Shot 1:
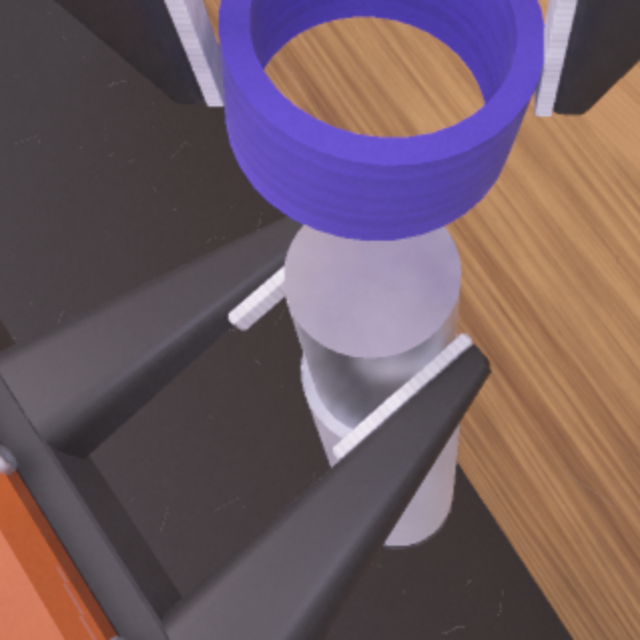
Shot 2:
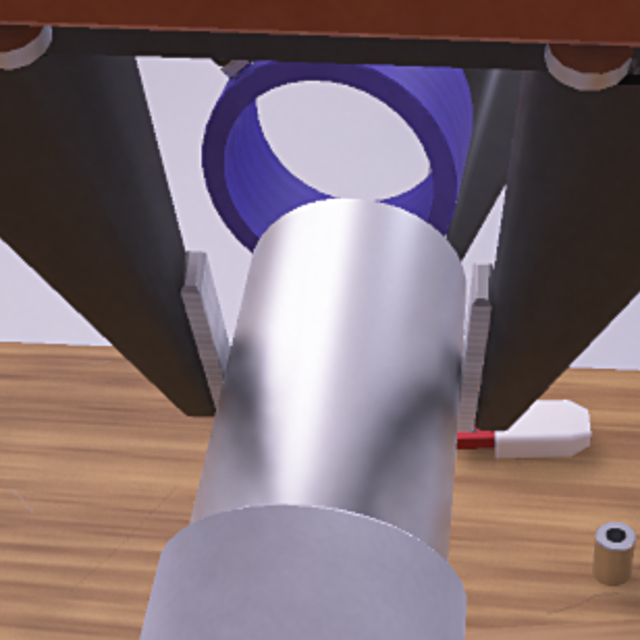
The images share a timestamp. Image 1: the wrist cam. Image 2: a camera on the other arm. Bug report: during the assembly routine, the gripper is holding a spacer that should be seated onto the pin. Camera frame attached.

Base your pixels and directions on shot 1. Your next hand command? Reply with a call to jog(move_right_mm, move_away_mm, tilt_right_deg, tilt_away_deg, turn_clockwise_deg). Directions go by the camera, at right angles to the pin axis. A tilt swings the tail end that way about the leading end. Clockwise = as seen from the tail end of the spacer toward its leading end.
jog(-2.1, -9.8, -7, 1, 0)
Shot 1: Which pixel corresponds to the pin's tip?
(372, 272)
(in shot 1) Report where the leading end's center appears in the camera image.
(371, 112)
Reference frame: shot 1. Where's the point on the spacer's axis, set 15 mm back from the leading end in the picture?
(381, 41)
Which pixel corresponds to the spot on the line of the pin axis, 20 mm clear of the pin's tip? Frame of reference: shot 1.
(364, 210)
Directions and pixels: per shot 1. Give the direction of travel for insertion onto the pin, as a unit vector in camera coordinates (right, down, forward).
[0.02, 0.47, 0.88]
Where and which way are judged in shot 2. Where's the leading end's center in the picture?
(327, 183)
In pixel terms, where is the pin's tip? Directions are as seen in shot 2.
(357, 287)
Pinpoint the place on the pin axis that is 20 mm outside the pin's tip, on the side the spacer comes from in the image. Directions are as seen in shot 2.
(374, 177)
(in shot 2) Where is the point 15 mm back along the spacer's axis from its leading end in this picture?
(348, 126)
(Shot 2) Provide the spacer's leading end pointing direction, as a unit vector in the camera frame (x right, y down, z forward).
[-0.18, 0.75, -0.64]
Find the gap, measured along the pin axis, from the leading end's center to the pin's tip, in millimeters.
27.3 mm
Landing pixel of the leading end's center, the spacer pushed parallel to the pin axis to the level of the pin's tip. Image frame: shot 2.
(300, 325)
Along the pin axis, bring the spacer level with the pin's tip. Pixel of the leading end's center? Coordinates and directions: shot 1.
(379, 210)
